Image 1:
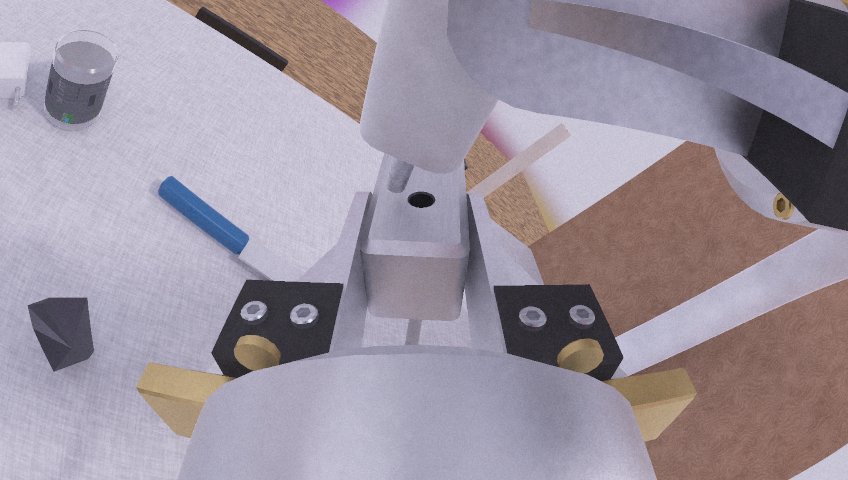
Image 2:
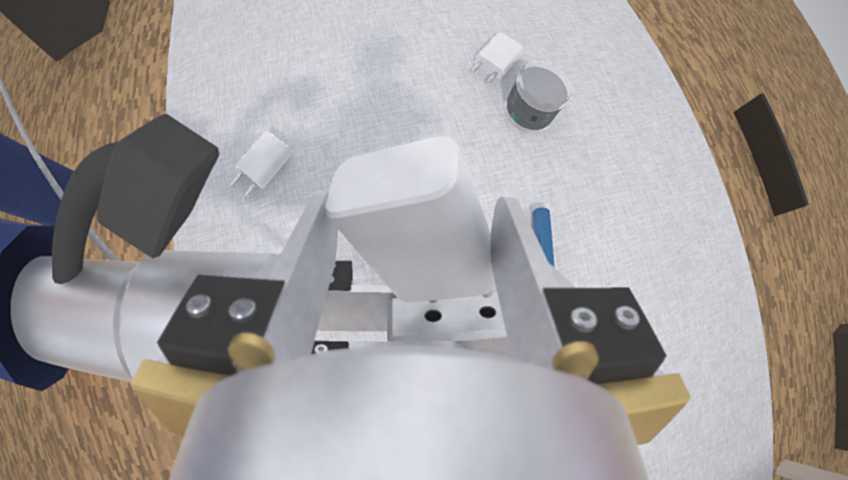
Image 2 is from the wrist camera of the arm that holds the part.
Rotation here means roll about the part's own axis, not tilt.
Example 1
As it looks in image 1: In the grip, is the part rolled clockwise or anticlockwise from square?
clockwise
